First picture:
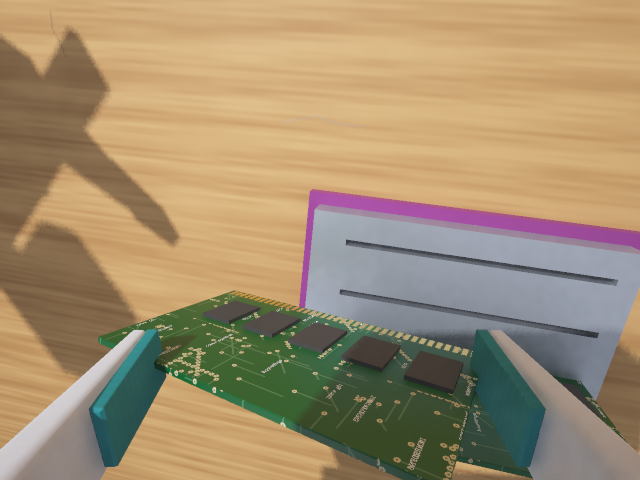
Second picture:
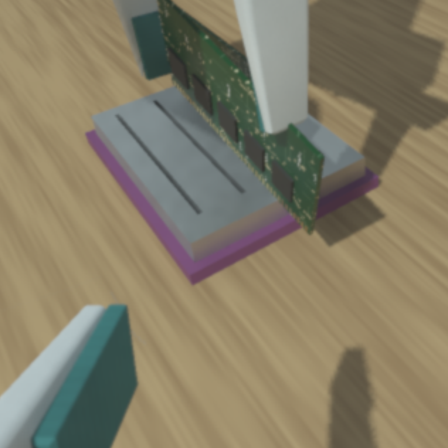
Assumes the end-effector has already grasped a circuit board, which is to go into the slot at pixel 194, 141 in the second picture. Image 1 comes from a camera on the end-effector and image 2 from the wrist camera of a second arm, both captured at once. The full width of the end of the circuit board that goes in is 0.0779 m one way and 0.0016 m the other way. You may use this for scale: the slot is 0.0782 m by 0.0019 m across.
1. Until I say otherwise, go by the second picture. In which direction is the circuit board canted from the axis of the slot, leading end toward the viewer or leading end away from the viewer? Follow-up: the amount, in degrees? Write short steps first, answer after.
If it were straight, the circuit board would be seen about 53° from end-on
It's seen about 33° from end-on
Its back end leans 53 - 33 = 20° toward the viewer, so its leading end points away from the viewer
Answer: away, 20°

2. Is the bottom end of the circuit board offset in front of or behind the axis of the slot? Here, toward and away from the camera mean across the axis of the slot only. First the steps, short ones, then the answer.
The second picture: leading end at [238, 153], slot at [194, 141]
The first picture: leading end at [337, 318], slot at [462, 312]
Let g be the gap along the axis, d the offset away from the second picture's camera, and s the offset to the right in the second picture
s ≈ 14.8 mm
In the second picture it looks -6.9 mm out along the axis: 0.82 g + 0.57 d - 0.02 s = -6.9
In the first picture it looks -32.8 mm across the axis (right is positive): 0.61 d - 0.79 s = -32.8
Solving: g = 16.0 mm, d = -34.6 mm
Answer: in front

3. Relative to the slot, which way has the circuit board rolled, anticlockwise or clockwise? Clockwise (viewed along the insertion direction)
anticlockwise

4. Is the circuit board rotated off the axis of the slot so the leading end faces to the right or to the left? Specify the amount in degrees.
left, 2°
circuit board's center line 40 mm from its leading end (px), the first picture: [245, 380]
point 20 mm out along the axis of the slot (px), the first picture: [476, 348]
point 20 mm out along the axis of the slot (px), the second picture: [185, 99]
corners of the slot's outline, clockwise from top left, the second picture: [153, 102], [157, 101], [244, 189], [239, 191]
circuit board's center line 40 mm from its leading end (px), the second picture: [233, 79]
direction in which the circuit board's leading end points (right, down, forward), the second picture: [-0.10, 0.55, 0.83]
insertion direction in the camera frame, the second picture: [0.03, 0.80, 0.60]
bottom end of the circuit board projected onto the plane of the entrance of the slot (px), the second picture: [244, 189]
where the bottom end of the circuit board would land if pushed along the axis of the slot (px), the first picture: [343, 295]

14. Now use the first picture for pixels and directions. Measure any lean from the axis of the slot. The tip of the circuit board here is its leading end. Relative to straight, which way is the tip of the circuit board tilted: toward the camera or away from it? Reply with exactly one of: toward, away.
away

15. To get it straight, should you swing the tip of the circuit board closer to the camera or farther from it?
closer
